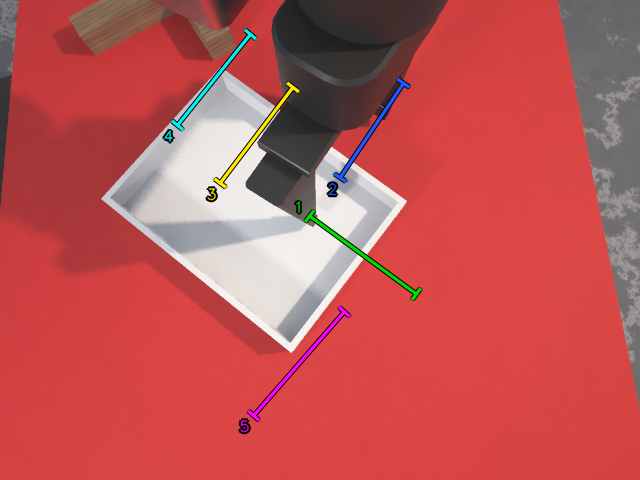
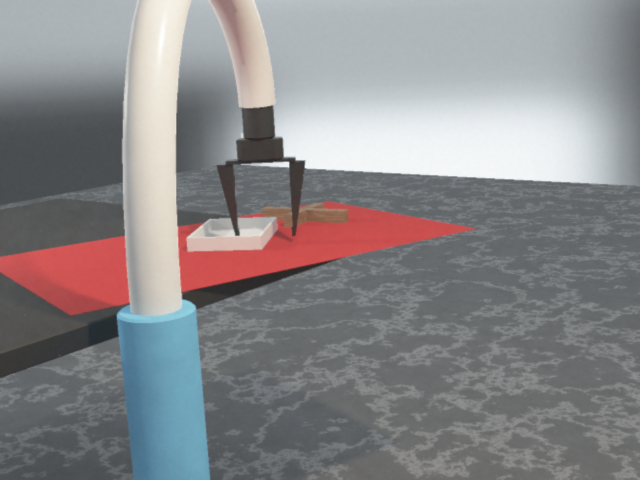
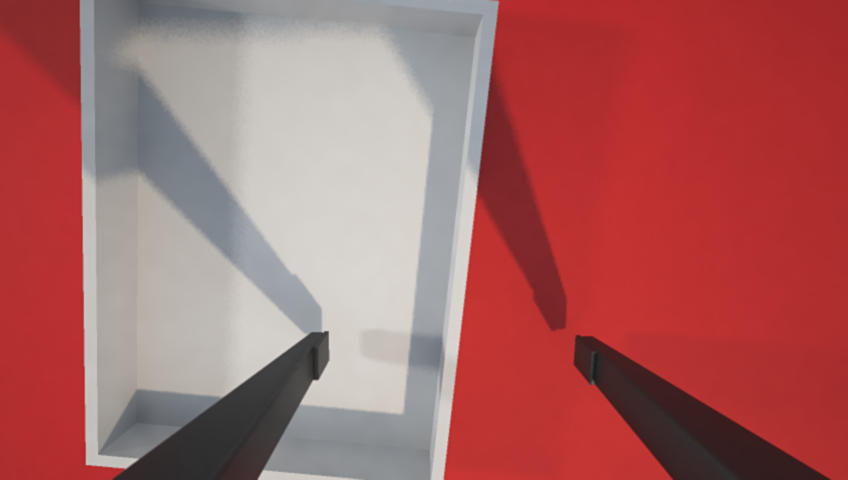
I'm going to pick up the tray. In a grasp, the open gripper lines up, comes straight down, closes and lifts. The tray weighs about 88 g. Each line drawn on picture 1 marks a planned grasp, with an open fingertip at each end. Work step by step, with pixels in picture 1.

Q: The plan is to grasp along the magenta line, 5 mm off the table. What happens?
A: Open fingertips: [253, 415] and [344, 311]
Way in: clear.
Between the pads: nothing. They close 3 mm to the side of it.
Answer: The fingers miss it, and close on air.
